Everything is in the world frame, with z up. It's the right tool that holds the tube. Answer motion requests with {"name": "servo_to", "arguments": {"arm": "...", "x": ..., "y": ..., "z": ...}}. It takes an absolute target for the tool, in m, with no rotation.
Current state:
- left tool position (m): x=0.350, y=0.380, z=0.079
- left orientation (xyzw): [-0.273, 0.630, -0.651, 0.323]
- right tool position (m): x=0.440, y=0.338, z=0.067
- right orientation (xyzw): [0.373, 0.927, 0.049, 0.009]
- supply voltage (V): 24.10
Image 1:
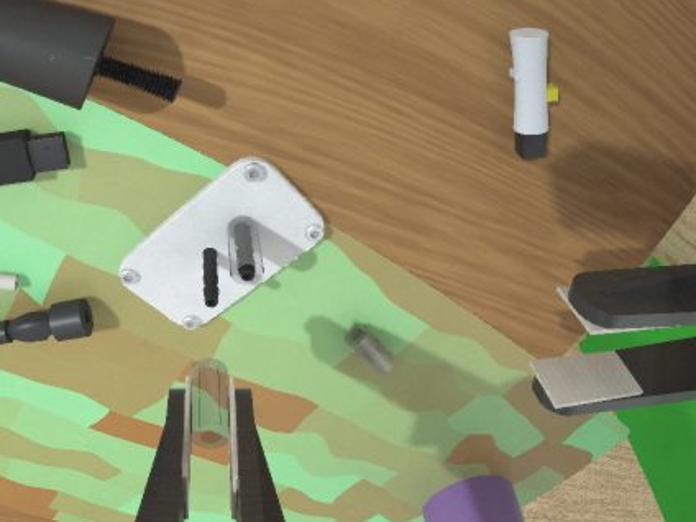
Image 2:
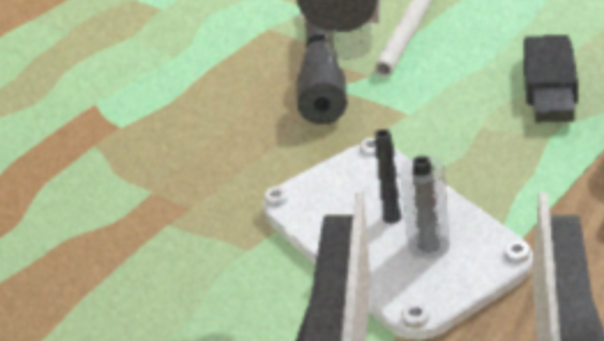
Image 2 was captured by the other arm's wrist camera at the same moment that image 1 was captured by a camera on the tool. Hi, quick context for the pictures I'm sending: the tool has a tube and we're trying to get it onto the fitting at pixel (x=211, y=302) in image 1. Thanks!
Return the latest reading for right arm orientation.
[0.373, 0.927, 0.049, 0.009]
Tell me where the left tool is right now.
x=0.350, y=0.380, z=0.079
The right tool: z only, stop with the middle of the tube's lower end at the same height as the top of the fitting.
{"name": "servo_to", "arguments": {"arm": "right", "x": 0.440, "y": 0.338, "z": 0.043}}
